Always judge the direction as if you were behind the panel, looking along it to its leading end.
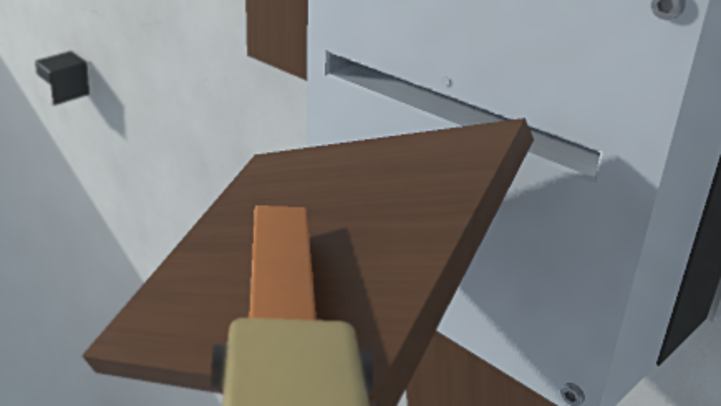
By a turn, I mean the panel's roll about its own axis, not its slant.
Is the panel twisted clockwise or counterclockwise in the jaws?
counterclockwise
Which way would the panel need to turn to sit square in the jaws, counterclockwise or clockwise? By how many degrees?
26° clockwise
